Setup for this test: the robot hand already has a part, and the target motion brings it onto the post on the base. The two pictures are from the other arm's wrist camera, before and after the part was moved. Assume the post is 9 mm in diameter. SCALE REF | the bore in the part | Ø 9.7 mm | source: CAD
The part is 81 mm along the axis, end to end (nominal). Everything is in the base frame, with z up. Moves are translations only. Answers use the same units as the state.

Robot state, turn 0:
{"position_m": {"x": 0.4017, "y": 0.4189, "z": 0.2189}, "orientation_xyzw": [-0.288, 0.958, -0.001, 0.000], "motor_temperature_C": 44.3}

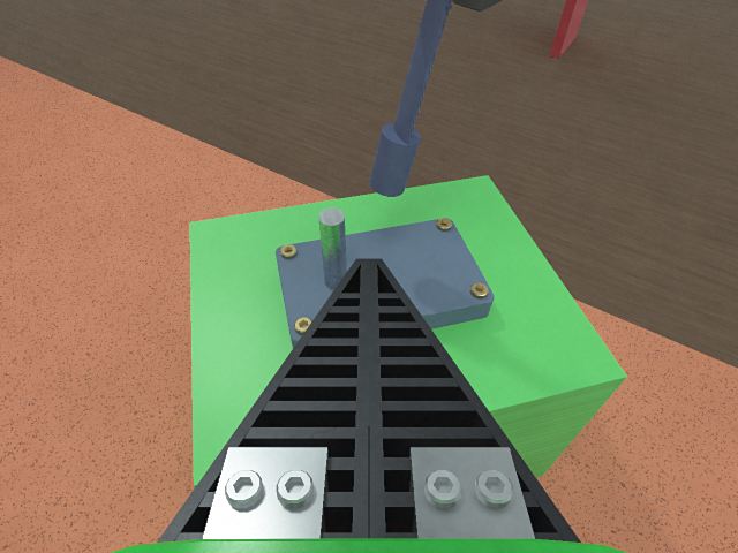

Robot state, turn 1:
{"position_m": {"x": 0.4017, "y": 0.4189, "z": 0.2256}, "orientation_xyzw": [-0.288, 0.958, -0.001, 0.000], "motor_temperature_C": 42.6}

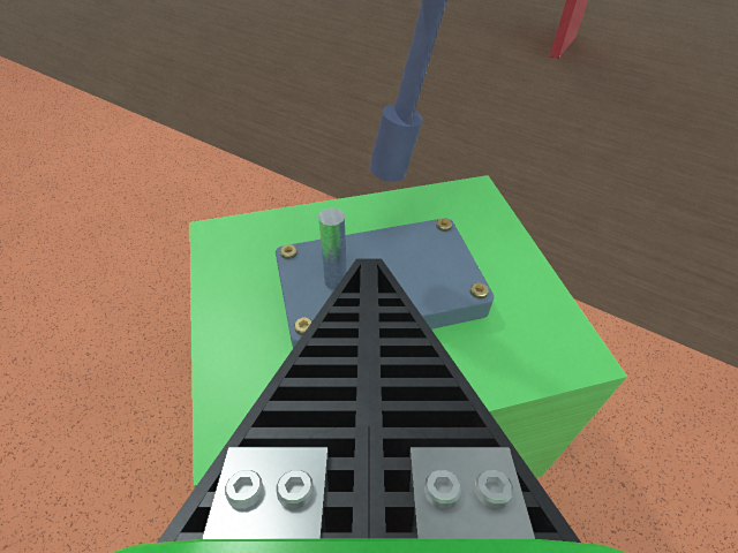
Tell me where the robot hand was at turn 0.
{"x": 0.4017, "y": 0.4189, "z": 0.2189}
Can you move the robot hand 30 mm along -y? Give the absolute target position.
{"x": 0.4017, "y": 0.3889, "z": 0.2256}
